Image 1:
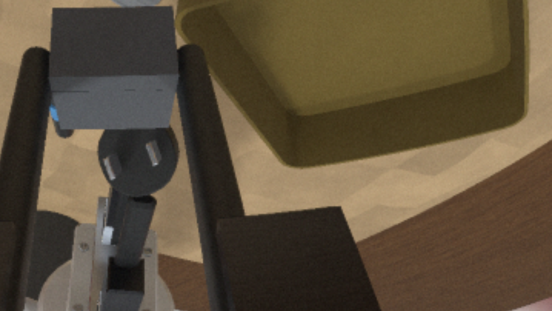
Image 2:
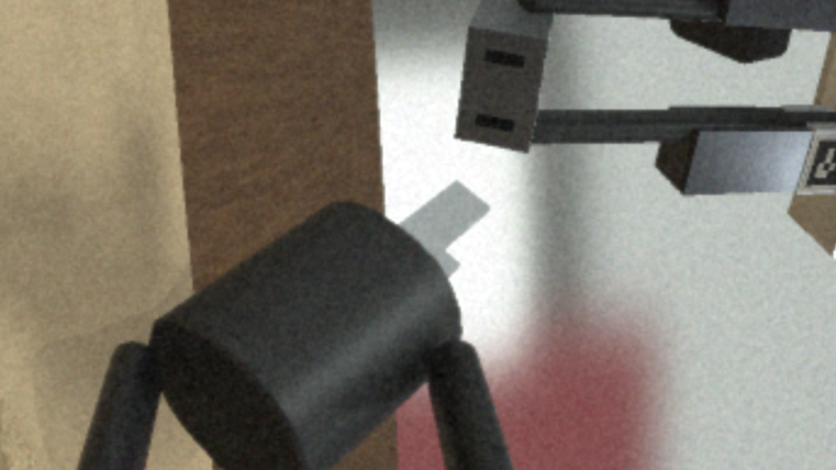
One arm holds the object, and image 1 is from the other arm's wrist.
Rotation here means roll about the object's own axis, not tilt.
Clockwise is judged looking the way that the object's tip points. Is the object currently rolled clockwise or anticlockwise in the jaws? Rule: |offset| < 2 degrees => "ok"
Clockwise

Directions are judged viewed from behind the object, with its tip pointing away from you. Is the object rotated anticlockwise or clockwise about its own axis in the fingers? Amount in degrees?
15.2 degrees clockwise

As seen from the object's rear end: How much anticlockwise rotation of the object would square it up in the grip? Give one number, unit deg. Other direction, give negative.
+15.2

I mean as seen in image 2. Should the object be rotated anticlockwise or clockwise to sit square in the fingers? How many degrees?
15.2 degrees anticlockwise
